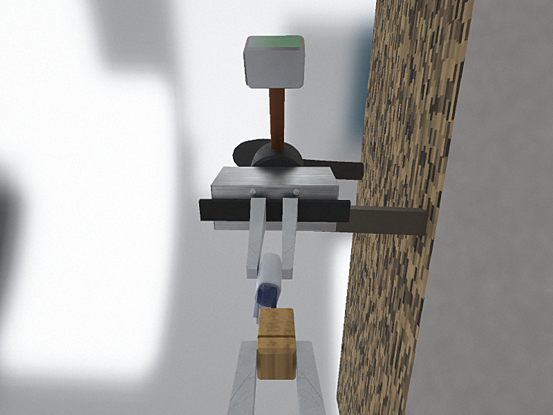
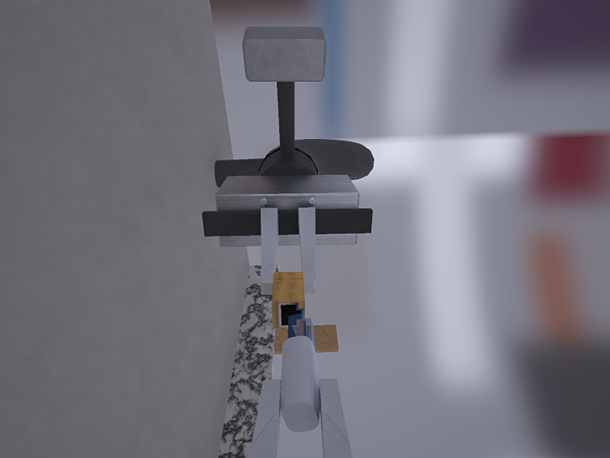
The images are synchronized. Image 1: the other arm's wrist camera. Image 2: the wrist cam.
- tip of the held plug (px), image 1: (266, 316)
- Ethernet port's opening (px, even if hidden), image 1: (276, 322)
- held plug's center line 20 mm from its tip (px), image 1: (268, 288)
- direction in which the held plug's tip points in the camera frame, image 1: [-0.03, 0.38, -0.92]
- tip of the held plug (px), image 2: (299, 324)
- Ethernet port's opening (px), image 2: (288, 315)
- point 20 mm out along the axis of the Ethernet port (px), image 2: (288, 349)
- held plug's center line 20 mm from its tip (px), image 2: (299, 359)
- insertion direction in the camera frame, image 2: [-0.04, -0.46, 0.88]
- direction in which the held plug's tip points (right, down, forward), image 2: [-0.02, -0.43, 0.90]
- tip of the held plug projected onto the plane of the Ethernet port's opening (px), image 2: (299, 316)
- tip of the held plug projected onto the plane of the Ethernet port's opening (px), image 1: (265, 324)

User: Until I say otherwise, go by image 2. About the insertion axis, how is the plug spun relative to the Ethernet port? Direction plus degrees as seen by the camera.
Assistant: CCW 15.3°

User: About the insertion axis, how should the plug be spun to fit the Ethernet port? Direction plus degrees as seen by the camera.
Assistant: CW 15.3°

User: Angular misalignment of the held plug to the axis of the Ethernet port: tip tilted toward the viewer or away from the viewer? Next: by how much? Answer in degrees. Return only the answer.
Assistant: 2.2° away

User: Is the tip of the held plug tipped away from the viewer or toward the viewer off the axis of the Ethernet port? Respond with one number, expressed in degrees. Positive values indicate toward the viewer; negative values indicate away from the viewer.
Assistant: -2.2

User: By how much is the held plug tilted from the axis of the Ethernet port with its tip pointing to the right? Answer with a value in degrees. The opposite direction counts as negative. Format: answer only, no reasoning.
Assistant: 1.4

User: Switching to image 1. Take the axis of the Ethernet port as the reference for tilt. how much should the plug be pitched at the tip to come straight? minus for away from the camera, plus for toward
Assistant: +2.2°

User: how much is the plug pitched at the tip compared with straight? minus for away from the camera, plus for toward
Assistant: -2.2°
